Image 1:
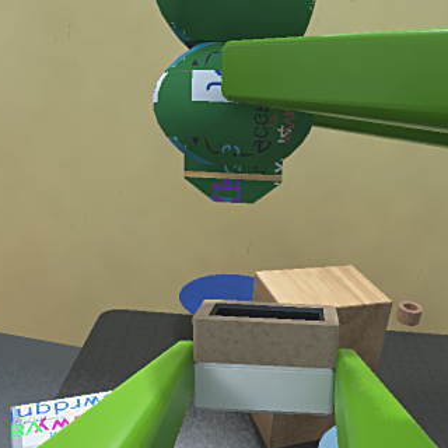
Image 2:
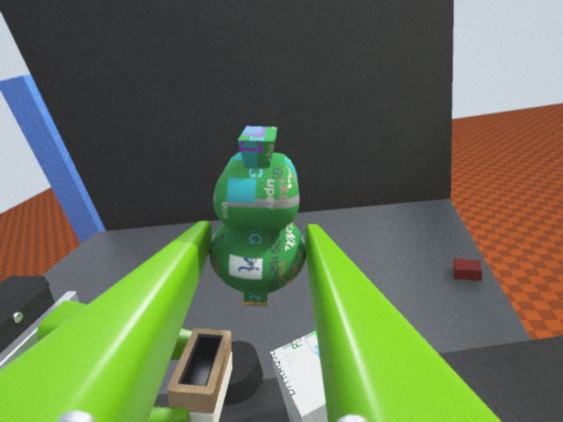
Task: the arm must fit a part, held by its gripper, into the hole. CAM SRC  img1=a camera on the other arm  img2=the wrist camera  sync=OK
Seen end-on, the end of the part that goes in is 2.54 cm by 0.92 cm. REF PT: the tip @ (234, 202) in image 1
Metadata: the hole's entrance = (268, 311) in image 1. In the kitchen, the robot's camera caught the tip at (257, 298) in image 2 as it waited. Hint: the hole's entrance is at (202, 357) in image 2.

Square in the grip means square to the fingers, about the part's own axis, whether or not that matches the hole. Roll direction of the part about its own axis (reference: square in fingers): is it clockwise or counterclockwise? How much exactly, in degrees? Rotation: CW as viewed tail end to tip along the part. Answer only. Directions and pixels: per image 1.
Clockwise, 1°

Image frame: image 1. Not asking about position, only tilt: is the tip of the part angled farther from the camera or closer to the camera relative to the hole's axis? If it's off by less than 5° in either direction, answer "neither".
neither

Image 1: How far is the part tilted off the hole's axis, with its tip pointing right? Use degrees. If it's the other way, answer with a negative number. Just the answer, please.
0

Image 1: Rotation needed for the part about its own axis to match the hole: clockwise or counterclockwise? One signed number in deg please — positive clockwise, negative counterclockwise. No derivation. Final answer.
4

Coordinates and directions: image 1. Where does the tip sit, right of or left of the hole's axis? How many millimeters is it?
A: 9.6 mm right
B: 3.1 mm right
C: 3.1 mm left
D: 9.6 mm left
D

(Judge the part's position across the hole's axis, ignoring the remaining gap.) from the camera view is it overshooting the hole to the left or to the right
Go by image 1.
to the left

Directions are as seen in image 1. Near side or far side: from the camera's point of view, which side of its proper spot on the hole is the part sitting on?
Far side

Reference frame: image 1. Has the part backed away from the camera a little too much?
Yes

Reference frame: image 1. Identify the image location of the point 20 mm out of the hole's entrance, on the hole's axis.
(271, 230)

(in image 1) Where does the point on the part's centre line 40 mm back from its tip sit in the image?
(236, 39)

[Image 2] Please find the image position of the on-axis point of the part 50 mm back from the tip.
(258, 189)

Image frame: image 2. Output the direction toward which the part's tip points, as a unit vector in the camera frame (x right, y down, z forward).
[-0.04, 0.93, 0.38]

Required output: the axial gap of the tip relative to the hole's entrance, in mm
24.3 mm

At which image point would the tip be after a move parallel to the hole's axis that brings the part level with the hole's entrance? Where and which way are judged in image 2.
(257, 341)

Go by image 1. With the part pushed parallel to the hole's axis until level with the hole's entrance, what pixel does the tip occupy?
(232, 288)
